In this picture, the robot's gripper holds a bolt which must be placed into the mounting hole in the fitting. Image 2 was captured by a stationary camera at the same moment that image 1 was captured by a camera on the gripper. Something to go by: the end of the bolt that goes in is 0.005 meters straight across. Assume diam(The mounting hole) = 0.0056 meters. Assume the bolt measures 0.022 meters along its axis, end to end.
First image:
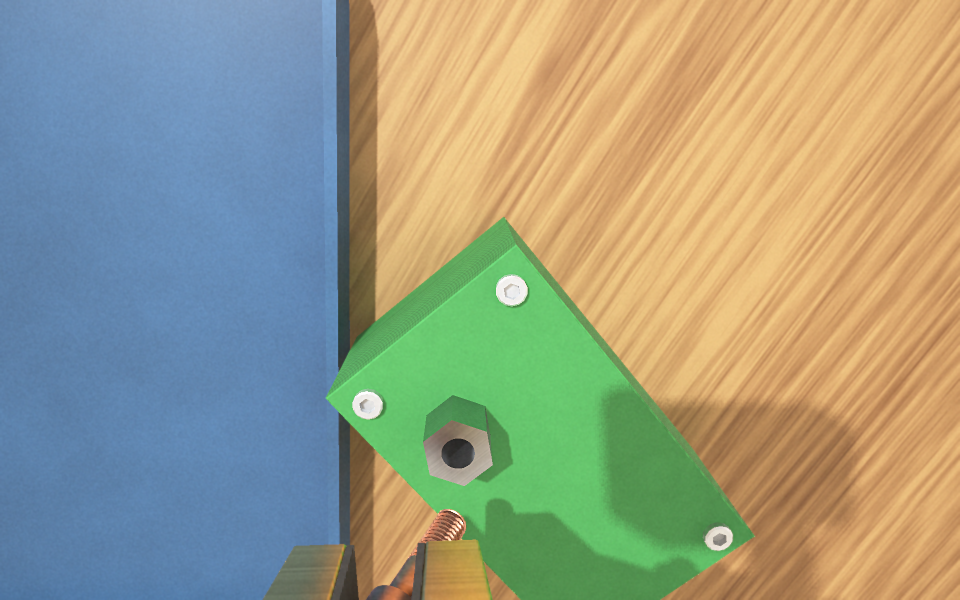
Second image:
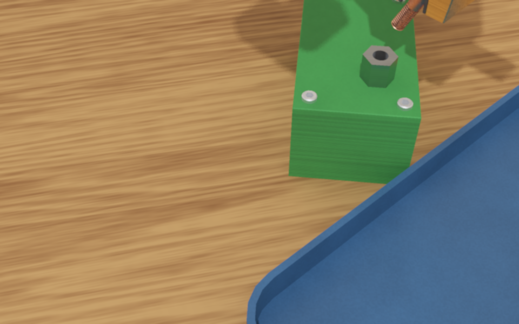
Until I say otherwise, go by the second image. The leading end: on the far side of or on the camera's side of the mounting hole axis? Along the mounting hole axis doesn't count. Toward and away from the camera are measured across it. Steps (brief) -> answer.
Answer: The second image: leading end at [397, 25], mounting hole at [380, 55]
The first image: leading end at [452, 521], mounting hole at [458, 453]
Let g be the gap along the axis, d the offset away from the second image's camera, and s the offset to the right in the second image
s ≈ 3.8 mm
In the second image it looks 10.8 mm out along the axis: 0.79 g + 0.61 d - 0.01 s = 10.8
In the first image it looks -0.7 mm across the axis (right is positive): 0.55 d - 0.83 s = -0.7
Solving: g = 10.3 mm, d = 4.5 mm
=> far side
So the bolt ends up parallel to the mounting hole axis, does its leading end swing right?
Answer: yes
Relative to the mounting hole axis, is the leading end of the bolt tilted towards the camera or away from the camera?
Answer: away
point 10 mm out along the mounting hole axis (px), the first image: [457, 486]
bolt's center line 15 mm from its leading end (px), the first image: [405, 594]
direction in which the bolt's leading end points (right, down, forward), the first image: [0.38, -0.35, 0.86]
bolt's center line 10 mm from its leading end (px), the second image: [413, 6]
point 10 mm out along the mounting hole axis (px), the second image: [384, 32]
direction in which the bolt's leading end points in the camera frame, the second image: [-0.37, 0.46, 0.80]
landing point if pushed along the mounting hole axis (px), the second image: [392, 49]
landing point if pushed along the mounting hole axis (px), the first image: [453, 485]
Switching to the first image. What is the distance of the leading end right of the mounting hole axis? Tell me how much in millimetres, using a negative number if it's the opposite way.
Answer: -0.6
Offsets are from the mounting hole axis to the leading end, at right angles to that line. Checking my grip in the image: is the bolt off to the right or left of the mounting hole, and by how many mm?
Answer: Left, 0.6 mm
